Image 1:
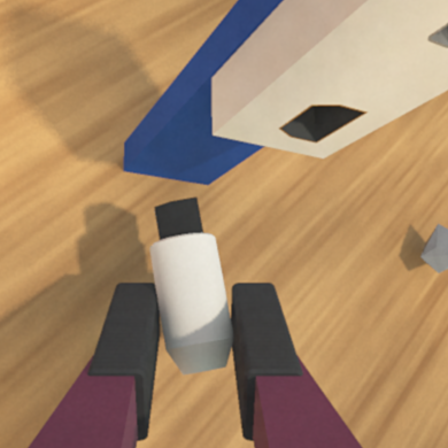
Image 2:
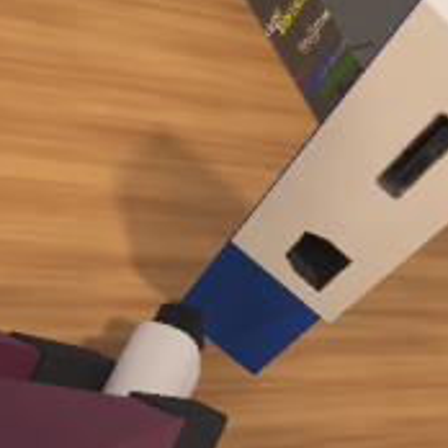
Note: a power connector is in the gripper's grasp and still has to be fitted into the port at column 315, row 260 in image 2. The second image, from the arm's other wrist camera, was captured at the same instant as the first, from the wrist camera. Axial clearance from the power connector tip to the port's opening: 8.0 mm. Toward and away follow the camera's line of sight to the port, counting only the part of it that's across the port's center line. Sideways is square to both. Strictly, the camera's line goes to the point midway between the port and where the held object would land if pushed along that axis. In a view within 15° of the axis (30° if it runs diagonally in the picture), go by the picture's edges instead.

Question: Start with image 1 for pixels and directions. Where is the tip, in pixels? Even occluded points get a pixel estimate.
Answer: (176, 208)
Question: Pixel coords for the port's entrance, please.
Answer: (317, 122)
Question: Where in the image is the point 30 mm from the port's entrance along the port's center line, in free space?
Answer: (328, 273)
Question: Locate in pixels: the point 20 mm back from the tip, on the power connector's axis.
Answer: (189, 286)
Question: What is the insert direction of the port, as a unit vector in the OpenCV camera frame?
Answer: [0.00, -0.97, 0.26]
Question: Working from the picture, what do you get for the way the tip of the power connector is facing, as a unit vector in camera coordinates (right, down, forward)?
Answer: [-0.17, -0.95, 0.24]
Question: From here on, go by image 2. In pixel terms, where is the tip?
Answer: (183, 321)
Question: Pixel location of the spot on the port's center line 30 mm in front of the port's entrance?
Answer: (245, 356)
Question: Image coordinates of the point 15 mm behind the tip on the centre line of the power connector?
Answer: (159, 368)
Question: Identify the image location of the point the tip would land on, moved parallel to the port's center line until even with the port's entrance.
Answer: (200, 300)
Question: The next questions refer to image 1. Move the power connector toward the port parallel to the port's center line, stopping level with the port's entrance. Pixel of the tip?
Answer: (176, 178)
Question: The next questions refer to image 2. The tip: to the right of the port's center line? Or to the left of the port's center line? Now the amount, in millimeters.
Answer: 15.1 mm left
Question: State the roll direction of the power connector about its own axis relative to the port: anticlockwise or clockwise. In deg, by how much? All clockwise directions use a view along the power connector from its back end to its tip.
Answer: 26° anticlockwise
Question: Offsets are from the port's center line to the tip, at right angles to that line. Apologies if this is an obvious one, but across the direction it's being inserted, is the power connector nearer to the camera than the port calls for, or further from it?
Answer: further
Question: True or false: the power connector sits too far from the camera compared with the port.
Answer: True
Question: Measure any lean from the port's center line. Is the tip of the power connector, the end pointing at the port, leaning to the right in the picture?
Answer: No
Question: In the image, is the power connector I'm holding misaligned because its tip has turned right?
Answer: No
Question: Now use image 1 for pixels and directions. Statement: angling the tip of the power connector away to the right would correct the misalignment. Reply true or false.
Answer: true
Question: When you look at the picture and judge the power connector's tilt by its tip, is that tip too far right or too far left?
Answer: The tip is too far left.
